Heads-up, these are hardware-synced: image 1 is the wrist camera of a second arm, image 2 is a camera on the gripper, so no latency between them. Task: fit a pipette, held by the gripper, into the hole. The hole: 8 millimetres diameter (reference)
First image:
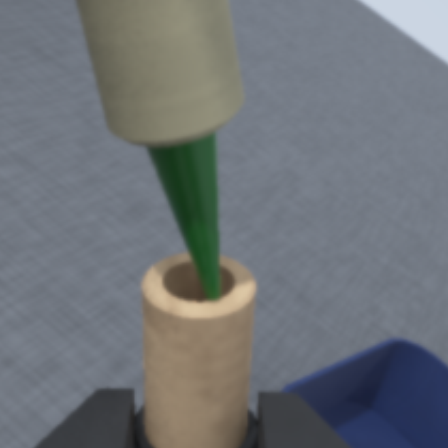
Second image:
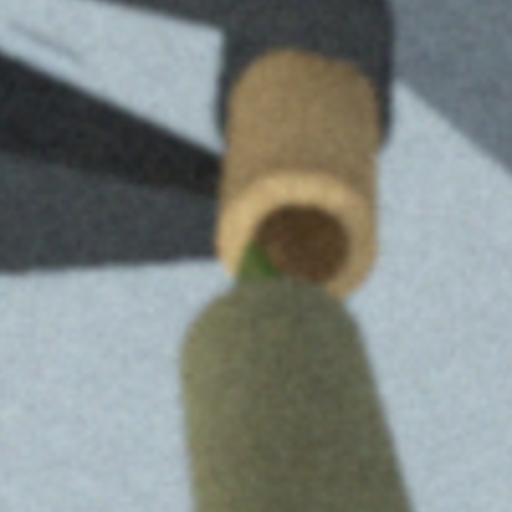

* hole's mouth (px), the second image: x=299, y=246
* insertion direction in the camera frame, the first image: [0.02, 0.81, 0.58]
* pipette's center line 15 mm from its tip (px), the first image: x=187, y=171
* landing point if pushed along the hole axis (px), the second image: x=250, y=247
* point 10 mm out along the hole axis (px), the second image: x=296, y=317
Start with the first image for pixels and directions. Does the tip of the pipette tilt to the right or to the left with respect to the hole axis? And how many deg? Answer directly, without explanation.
right, 11°
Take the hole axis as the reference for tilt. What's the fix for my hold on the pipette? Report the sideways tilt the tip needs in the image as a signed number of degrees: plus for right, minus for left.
-11°
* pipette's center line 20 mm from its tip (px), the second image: x=270, y=355
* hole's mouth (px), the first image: x=198, y=281
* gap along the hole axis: 0.3 mm
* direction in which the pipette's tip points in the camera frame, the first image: [0.22, 0.82, 0.53]
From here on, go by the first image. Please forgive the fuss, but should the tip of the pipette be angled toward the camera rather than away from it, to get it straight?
No
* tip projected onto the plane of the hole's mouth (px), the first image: x=213, y=299
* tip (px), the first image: x=213, y=297
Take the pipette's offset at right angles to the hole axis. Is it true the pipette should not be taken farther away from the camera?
No
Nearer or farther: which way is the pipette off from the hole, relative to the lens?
Nearer
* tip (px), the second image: x=250, y=249
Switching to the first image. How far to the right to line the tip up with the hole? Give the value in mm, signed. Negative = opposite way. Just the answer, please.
-1.7
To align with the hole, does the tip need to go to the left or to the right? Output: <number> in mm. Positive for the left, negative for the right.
1.7
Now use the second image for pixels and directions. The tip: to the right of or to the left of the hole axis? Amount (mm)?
left, 3.7 mm
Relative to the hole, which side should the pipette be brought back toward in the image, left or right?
Right
